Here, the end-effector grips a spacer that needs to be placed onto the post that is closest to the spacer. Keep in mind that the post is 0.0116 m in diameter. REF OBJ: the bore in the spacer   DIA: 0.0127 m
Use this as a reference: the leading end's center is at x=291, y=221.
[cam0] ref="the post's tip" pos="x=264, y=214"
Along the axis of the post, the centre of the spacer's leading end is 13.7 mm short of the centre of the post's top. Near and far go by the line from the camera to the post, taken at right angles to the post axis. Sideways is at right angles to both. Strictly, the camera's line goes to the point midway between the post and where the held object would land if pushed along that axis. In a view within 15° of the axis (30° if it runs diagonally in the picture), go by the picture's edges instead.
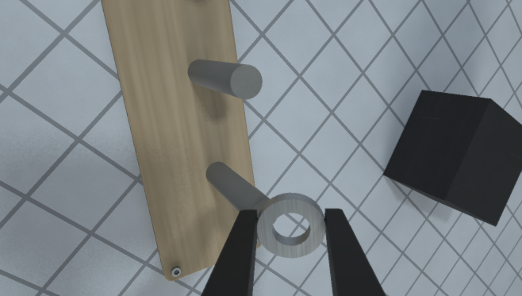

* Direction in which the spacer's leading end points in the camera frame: [0.01, -0.35, 0.94]

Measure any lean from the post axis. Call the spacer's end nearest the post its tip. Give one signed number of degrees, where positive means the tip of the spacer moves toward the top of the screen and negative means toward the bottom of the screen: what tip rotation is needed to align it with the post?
-25

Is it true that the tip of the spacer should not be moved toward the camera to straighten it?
No

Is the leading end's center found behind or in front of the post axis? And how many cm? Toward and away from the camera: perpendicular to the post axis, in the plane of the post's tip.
Behind, 0.07 cm

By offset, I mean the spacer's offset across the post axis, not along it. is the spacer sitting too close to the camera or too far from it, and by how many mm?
too far from the camera, 0.7 mm
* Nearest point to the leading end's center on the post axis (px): x=282, y=230
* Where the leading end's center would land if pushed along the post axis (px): x=273, y=207
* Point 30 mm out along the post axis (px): x=307, y=252
